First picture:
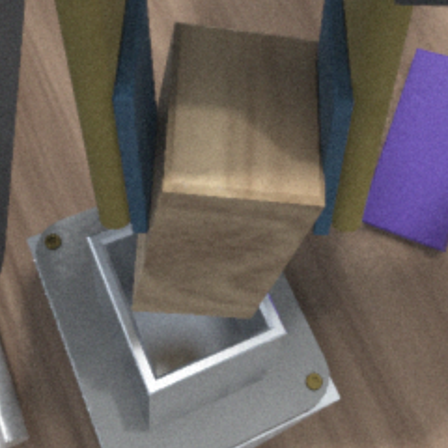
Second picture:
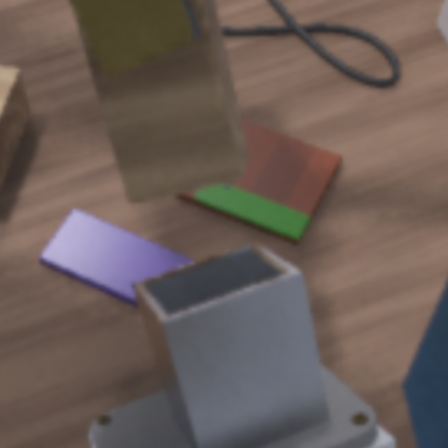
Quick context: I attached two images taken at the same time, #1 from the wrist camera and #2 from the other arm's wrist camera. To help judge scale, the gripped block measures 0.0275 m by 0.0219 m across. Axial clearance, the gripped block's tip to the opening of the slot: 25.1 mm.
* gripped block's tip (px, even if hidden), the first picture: (194, 246)
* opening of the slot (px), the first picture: (186, 283)
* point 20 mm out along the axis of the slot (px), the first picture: (190, 251)
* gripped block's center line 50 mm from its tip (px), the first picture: (244, 117)
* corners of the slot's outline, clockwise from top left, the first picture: (104, 243), (211, 202), (269, 325), (157, 375)
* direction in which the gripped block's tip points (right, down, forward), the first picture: [-0.22, 0.50, 0.84]
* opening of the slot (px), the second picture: (212, 277)
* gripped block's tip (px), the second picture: (191, 183)
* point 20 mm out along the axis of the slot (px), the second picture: (193, 204)
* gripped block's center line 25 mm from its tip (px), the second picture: (165, 77)
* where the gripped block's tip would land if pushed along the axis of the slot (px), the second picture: (215, 276)
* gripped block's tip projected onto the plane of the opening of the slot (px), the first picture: (189, 287)
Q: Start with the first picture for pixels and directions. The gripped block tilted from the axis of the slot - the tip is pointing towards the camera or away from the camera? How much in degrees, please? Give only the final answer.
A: towards, 1 degree
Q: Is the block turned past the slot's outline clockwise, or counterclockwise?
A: clockwise
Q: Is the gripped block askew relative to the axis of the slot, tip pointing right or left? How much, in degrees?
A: left, 5 degrees
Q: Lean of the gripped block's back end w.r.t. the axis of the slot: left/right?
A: right
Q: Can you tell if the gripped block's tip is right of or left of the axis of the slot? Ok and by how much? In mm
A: right, 0.7 mm
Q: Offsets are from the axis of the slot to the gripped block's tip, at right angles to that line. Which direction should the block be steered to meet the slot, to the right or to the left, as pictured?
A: It should be steered to the left.
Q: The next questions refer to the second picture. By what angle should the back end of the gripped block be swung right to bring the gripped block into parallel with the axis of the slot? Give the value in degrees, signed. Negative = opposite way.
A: 0
